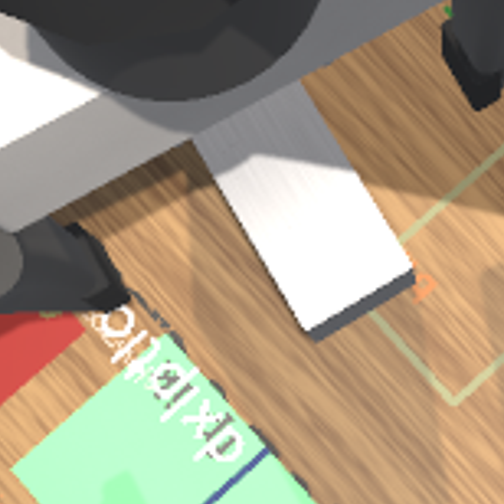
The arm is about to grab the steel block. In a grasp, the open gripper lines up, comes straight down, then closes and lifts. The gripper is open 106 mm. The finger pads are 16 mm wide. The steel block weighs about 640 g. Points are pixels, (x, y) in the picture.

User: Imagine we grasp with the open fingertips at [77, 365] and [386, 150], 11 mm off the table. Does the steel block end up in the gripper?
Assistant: Yes.
